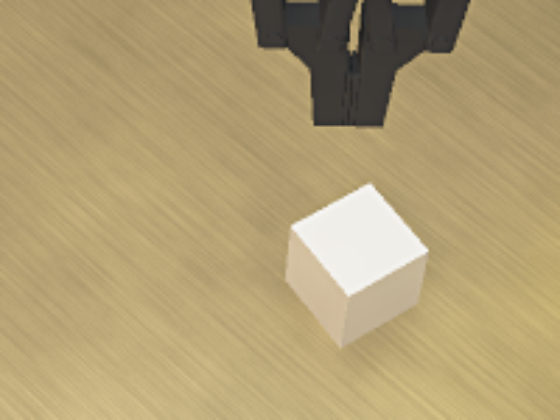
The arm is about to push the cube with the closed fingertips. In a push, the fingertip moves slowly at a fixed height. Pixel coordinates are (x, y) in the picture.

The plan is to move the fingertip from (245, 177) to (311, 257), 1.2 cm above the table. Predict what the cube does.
It slides, and turns counterclockwise by about 10° (seen from above).

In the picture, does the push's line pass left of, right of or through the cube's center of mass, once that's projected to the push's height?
Left of it

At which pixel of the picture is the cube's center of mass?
(355, 265)

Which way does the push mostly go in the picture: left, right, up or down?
down
